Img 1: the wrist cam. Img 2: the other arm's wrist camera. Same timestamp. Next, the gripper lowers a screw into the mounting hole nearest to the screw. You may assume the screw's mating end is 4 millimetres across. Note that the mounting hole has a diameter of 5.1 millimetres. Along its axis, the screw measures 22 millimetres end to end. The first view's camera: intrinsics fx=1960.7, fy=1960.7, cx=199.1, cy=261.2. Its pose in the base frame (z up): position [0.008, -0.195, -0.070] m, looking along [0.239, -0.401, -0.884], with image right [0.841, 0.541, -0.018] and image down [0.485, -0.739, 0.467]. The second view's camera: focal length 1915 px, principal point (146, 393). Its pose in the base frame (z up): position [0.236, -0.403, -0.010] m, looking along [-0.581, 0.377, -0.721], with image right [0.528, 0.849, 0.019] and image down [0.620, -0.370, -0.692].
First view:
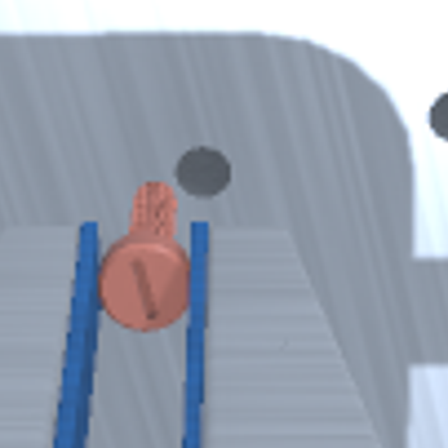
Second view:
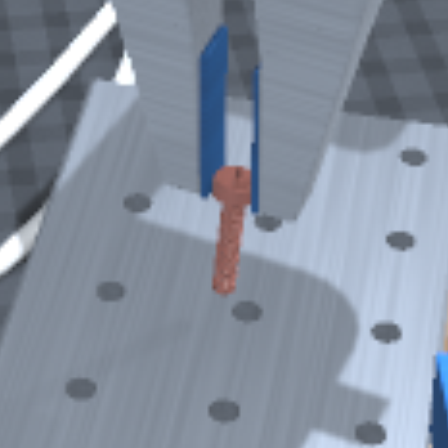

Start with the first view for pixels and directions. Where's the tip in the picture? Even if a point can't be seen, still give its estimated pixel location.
(155, 201)

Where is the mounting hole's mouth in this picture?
(203, 172)

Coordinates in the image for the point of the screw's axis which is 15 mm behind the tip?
(148, 258)

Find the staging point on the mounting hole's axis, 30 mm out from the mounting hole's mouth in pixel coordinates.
(197, 336)

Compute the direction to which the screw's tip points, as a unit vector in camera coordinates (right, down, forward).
[0.02, -0.35, 0.94]

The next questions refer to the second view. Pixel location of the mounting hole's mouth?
(247, 311)

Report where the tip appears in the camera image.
(223, 288)

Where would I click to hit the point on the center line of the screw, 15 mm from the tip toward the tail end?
(232, 214)

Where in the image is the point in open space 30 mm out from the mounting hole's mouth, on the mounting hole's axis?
(258, 174)

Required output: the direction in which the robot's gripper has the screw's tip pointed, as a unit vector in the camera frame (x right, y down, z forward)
[-0.08, 0.77, 0.63]

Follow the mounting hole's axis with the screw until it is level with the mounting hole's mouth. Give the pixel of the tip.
(222, 306)

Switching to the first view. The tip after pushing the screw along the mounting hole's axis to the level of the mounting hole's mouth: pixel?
(157, 180)

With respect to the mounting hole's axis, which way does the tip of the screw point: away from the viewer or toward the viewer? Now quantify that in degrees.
8° away

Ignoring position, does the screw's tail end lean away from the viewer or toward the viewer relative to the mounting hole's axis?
Toward

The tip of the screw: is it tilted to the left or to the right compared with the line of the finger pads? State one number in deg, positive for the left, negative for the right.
0

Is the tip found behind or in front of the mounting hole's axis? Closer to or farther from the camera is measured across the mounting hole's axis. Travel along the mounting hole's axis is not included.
Behind

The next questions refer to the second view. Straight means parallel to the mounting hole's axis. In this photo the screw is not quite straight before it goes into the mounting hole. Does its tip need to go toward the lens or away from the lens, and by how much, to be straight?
Away from the lens, 7°

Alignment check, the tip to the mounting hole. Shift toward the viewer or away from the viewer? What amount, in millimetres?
0.7 mm toward

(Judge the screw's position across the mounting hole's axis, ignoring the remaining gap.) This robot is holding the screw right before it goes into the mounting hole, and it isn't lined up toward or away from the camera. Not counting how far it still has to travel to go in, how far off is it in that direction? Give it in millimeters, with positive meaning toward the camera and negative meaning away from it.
-0.7 mm

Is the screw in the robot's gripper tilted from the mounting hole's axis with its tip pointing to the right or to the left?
Left

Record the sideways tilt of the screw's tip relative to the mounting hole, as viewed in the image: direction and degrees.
Left, 3°
